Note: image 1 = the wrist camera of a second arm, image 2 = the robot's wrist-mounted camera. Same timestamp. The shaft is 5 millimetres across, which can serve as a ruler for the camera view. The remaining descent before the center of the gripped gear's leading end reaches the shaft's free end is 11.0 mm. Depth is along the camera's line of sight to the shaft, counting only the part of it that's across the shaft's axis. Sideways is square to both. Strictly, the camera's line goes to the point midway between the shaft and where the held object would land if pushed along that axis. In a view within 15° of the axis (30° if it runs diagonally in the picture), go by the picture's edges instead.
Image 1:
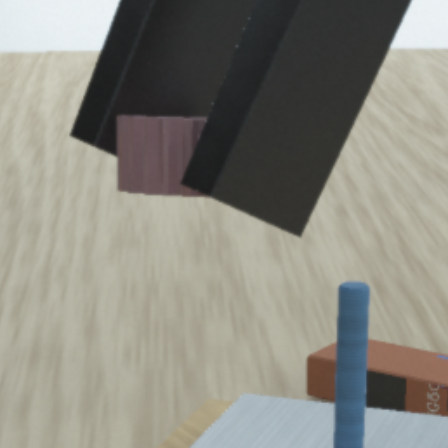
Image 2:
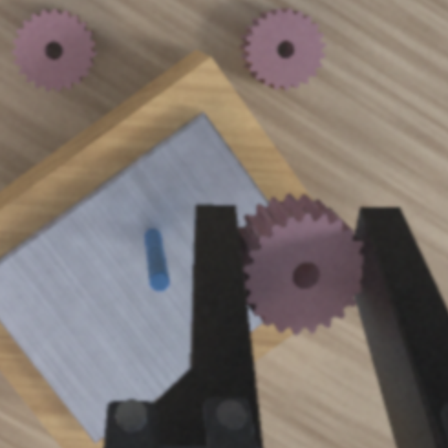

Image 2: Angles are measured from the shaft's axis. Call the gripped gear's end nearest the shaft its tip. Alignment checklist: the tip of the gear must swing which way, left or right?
right

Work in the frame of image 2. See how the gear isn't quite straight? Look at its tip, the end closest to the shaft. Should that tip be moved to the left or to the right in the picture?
Right

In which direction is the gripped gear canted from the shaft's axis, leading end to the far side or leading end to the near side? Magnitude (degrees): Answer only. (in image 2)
8° to the near side

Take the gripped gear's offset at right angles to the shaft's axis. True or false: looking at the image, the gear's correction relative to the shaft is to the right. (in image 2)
False

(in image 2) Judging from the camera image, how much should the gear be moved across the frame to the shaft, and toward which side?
29 mm toward the left

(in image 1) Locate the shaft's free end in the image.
[354, 284]

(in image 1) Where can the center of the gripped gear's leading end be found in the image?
[198, 192]

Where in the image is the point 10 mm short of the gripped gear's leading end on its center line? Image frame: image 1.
[200, 128]

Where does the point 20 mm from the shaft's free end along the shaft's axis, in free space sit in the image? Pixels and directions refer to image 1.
[358, 155]

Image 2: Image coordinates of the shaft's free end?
[159, 282]

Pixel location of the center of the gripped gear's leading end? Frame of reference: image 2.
[287, 251]

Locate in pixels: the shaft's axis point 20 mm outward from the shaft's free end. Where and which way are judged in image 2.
[165, 317]

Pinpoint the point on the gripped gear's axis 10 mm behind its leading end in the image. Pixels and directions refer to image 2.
[303, 271]

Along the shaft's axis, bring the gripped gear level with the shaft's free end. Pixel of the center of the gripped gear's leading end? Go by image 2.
[276, 235]

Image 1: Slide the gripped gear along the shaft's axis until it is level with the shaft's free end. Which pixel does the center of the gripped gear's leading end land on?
[199, 258]

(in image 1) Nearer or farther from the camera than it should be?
farther

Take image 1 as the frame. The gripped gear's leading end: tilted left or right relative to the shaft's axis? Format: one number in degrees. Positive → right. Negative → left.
-2

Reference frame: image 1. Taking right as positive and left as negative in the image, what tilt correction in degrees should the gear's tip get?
2°
